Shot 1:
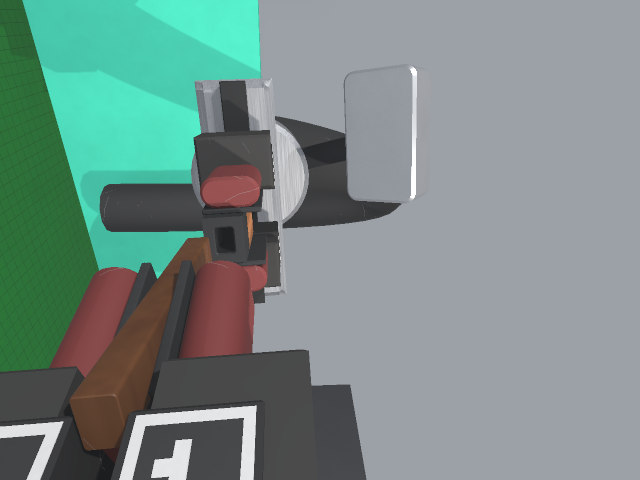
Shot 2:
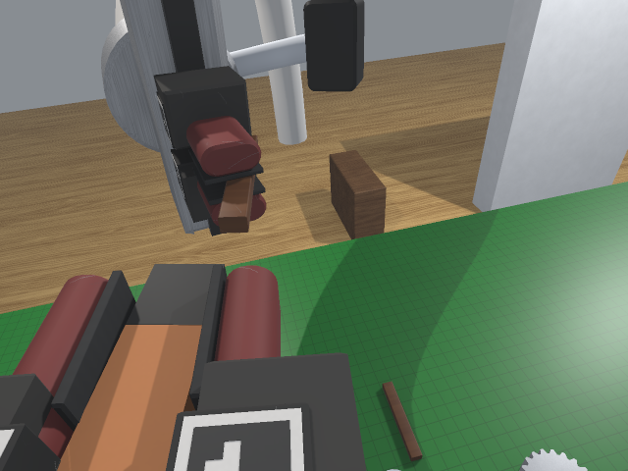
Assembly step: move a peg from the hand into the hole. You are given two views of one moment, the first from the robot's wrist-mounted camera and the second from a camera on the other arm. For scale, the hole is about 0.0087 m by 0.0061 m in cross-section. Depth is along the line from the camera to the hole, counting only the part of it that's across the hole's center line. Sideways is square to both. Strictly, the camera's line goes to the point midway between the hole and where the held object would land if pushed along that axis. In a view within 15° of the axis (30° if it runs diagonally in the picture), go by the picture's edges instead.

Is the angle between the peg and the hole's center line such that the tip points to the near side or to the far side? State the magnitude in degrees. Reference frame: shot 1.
near side, 5 degrees
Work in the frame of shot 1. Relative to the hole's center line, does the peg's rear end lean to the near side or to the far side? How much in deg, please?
far side, 5 degrees
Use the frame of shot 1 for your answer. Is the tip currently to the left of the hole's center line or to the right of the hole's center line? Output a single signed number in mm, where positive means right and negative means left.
-4.6
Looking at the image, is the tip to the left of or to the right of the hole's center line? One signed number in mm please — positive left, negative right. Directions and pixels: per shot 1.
4.6
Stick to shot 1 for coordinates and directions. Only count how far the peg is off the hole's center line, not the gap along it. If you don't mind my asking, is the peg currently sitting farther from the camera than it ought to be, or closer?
closer
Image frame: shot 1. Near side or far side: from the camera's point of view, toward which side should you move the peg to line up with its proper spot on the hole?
Far side
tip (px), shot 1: (199, 252)
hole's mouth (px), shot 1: (224, 240)
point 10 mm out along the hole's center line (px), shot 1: (220, 248)
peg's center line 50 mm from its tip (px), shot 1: (129, 373)
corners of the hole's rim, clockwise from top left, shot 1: (213, 228), (232, 227), (235, 252), (216, 253)
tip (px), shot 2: (233, 225)
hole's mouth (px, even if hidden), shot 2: (195, 284)
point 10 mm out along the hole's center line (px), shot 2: (205, 255)
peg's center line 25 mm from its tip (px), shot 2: (240, 183)
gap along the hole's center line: 26.5 mm
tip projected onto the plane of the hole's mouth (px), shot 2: (214, 292)
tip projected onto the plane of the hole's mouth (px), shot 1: (214, 229)
